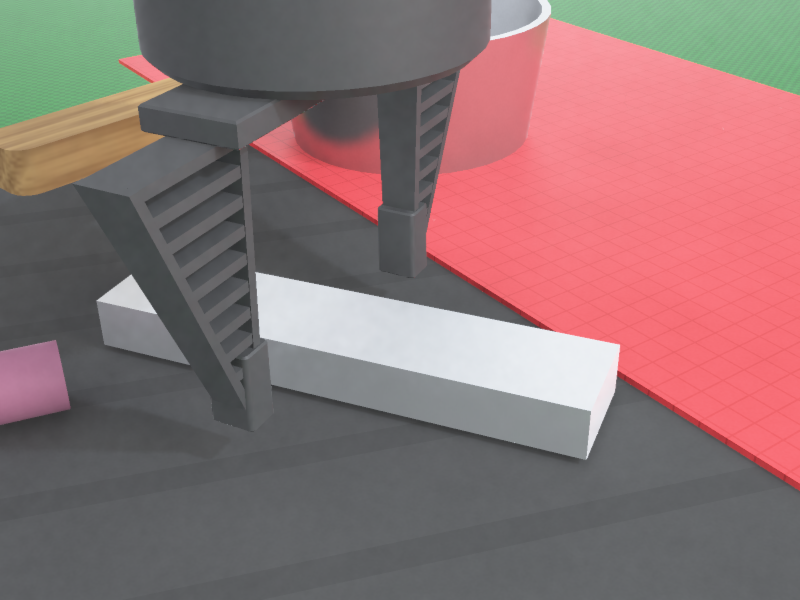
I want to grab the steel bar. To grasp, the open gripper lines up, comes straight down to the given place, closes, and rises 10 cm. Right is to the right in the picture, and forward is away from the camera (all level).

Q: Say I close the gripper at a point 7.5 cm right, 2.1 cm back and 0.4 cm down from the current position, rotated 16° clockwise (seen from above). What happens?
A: It slips out as the fingers close.
